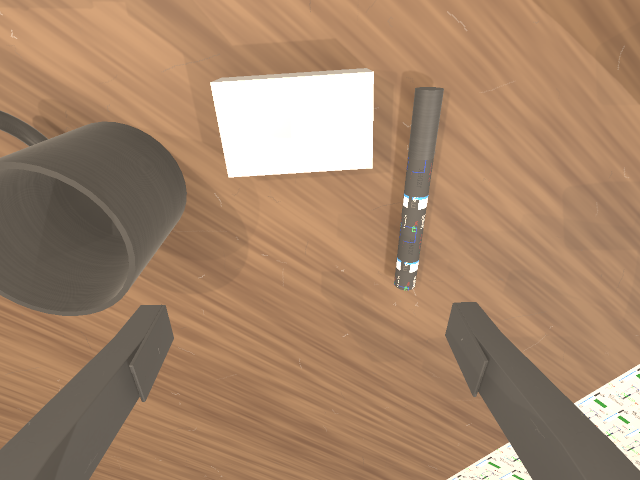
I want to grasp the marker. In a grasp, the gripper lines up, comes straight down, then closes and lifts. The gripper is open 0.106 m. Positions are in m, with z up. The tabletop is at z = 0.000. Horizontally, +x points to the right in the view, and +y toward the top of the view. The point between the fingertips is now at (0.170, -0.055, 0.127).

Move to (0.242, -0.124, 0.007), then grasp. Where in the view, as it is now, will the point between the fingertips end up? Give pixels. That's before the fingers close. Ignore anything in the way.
(405, 279)

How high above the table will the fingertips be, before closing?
0.007 m

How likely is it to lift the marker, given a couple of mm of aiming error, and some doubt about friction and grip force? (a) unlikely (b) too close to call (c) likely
c
